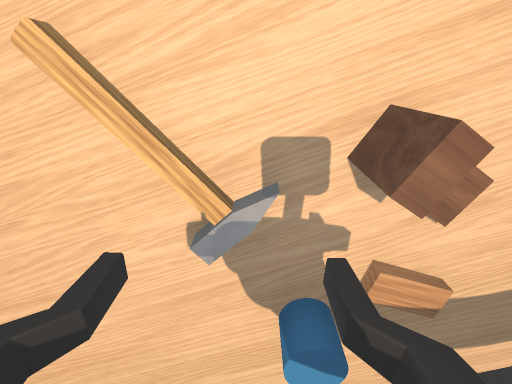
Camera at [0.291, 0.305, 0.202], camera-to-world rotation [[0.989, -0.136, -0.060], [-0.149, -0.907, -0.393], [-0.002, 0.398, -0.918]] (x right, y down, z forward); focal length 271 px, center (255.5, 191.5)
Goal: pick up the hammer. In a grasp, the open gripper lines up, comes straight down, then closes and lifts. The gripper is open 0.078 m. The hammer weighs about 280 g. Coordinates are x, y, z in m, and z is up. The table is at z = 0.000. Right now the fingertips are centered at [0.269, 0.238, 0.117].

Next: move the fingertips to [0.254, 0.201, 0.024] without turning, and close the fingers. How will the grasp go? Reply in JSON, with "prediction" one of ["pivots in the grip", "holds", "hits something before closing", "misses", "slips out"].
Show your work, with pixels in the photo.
Open fingertips: [176, 228] and [279, 231]
Their height above the table: 0.024 m
Way in: clear.
Between the pads: nothing. They close 0.003 m short of it.
Answer: {"prediction": "misses"}

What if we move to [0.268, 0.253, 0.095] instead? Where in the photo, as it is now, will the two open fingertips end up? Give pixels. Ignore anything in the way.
[134, 207] and [309, 211]

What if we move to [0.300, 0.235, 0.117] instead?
[206, 262] and [406, 267]
